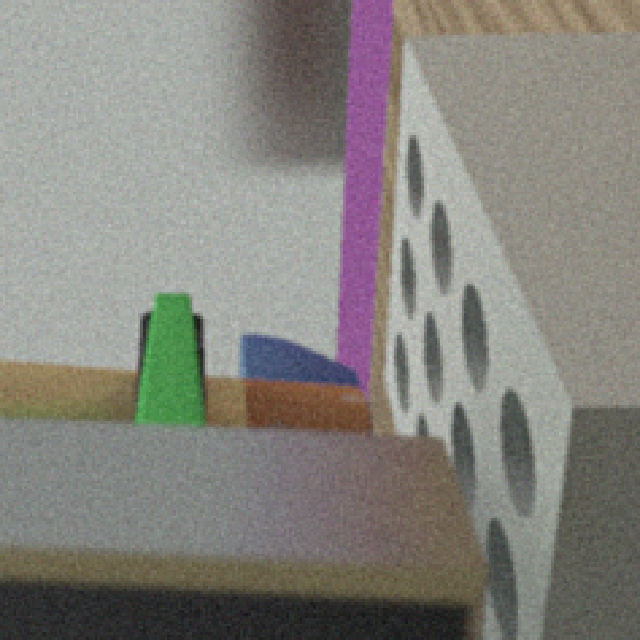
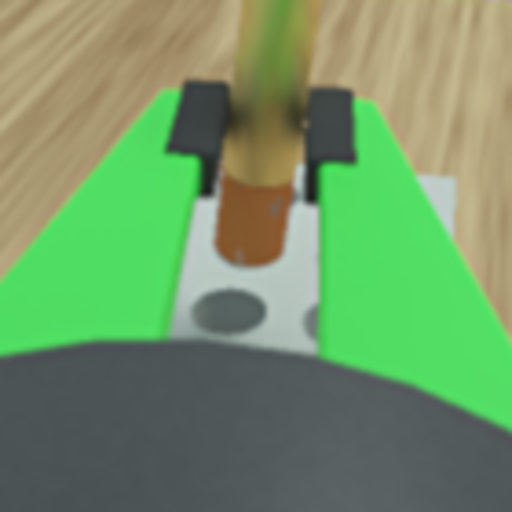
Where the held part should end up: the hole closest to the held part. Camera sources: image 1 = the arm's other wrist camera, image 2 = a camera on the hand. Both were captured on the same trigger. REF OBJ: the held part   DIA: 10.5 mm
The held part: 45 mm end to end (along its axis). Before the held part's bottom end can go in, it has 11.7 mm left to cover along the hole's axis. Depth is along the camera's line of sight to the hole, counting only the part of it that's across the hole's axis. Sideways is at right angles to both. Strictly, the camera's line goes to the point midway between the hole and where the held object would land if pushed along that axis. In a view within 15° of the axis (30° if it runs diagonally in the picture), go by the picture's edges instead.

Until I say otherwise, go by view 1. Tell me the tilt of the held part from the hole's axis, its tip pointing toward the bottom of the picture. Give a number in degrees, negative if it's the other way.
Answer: 3
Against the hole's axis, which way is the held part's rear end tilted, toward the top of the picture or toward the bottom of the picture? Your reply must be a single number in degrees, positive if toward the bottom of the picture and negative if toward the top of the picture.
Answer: -3
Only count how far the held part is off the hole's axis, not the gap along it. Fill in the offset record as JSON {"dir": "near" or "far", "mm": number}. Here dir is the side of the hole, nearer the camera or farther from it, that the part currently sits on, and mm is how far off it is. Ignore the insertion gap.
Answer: {"dir": "near", "mm": 3}
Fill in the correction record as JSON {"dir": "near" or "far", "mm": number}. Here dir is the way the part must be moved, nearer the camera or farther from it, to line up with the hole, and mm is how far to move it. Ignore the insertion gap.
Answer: {"dir": "far", "mm": 3}
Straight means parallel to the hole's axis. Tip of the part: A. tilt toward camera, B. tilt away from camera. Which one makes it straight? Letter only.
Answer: A
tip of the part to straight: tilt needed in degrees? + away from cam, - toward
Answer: -7°
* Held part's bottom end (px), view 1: [361, 436]
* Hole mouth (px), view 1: [463, 455]
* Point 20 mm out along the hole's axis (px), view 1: [286, 453]
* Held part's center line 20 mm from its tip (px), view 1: [186, 422]
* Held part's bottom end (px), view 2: [248, 246]
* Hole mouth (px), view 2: [229, 310]
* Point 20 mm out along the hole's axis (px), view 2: [226, 192]
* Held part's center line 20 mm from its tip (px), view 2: [264, 128]
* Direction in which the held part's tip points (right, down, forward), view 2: [-0.11, 0.91, 0.39]
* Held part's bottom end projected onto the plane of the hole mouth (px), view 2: [249, 315]
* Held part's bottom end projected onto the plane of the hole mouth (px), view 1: [466, 437]
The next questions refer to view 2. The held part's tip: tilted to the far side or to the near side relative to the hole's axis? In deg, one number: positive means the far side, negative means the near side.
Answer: 5
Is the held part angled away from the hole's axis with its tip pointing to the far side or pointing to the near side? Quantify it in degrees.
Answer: 5° to the far side
